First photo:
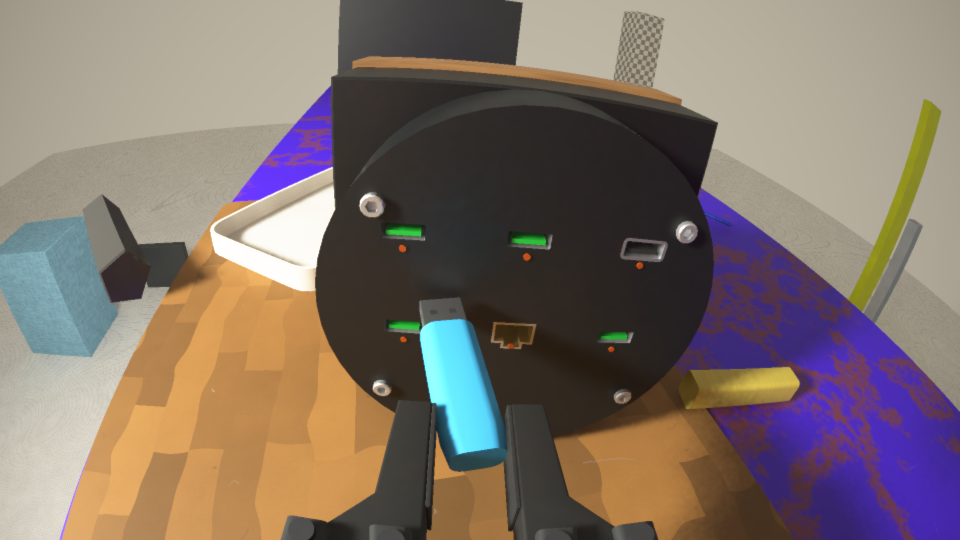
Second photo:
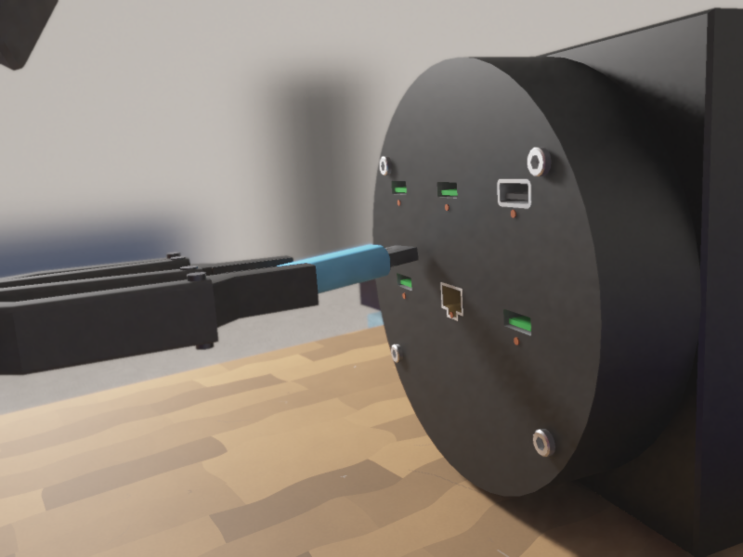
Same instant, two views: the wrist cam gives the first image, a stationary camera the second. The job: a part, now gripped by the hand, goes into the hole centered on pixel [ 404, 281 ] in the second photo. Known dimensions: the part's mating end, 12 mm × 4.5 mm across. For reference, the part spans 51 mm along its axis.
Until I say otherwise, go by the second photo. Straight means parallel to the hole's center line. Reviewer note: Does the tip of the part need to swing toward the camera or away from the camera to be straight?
The tip needs to swing 11° toward the camera.
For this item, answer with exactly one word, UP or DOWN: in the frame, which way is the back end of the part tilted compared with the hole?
DOWN
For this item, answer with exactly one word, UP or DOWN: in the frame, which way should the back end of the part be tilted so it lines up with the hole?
UP
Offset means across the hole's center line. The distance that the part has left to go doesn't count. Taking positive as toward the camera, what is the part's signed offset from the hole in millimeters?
+13 mm
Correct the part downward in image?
Yes
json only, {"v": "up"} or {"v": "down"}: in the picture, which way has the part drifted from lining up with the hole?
{"v": "up"}
